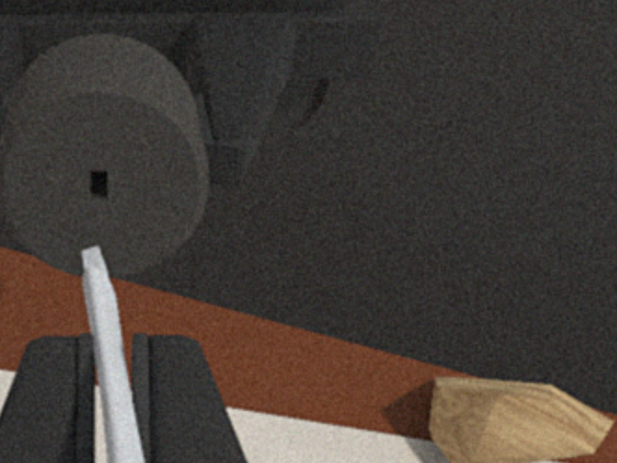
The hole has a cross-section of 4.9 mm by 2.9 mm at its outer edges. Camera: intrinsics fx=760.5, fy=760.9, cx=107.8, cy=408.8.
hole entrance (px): x=98, y=185
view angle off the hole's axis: 27°

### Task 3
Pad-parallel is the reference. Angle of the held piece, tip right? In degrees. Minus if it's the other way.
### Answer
-6

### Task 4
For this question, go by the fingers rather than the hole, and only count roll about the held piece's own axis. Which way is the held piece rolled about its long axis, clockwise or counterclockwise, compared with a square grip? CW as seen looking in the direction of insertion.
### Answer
counterclockwise

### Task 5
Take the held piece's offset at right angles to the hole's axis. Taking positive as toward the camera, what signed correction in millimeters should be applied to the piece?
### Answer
-2 mm

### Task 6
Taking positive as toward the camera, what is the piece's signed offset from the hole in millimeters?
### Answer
+2 mm
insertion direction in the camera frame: [0.00, -0.68, 0.73]

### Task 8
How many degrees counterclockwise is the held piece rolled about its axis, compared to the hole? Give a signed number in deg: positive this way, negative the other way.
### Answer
16

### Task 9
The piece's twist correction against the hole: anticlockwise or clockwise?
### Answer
The twist correction is clockwise.
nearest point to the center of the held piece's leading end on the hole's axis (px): x=96, y=271
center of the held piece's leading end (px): x=94, y=260
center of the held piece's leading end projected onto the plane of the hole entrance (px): x=96, y=174
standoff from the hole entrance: 2.6 cm
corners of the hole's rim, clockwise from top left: x=89, y=170, x=107, y=170, x=107, y=198, x=90, y=198
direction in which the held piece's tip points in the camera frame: [-0.10, -0.68, 0.72]

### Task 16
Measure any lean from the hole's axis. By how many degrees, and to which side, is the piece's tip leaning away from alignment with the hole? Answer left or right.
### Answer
6 degrees, left

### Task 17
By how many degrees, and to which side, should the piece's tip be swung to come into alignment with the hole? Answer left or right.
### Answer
6 degrees, right
